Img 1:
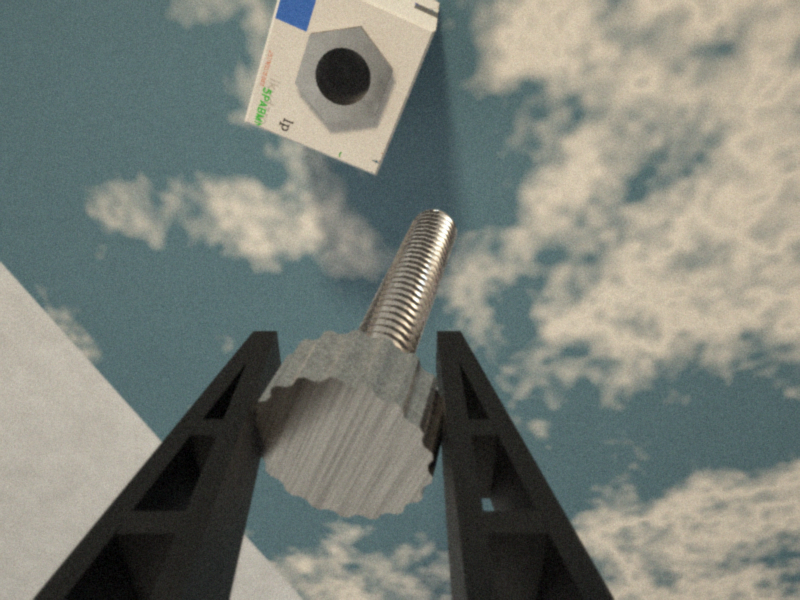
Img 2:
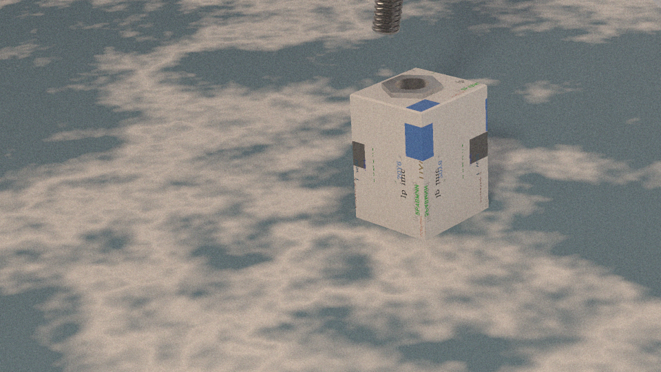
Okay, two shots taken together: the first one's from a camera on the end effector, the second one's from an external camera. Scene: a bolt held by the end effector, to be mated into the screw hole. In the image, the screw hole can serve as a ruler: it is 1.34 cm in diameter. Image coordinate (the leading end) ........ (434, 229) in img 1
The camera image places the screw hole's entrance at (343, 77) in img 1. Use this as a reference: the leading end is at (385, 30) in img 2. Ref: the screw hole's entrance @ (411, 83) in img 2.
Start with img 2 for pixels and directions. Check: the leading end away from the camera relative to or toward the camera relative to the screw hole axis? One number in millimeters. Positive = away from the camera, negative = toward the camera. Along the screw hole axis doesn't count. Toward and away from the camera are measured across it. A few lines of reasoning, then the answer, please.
Img 2: leading end at (385, 30), screw hole at (411, 83)
Img 1: leading end at (434, 229), screw hole at (343, 77)
Let g be the gap along the axis, d the offset away from img 2's camera, and s the offset to the right in img 2
s ≈ -9.7 mm
In img 2 it looks 22.4 mm out along the axis: 0.94 g + 0.33 d = 22.4
In img 1 it looks 39.5 mm across the axis (right is positive): 0.83 d - 0.56 s = 39.5
Solving: g = 9.4 mm, d = 41.0 mm
So: 41.0

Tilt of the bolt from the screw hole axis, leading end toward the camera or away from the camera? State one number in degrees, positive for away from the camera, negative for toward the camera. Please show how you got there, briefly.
If it were straight, the bolt would be seen about 73° from end-on
It's seen about 70° from end-on
Its tail end leans 73 - 70 = 3° toward the camera, so its leading end points away from the camera
So: 3
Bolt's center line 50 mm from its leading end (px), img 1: (386, 341)
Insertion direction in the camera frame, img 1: [0.07, -0.52, 0.85]
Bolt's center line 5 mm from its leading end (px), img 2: (386, 18)
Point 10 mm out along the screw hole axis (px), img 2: (411, 59)
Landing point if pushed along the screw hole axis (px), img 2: (386, 52)
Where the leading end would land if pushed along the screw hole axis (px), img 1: (435, 214)
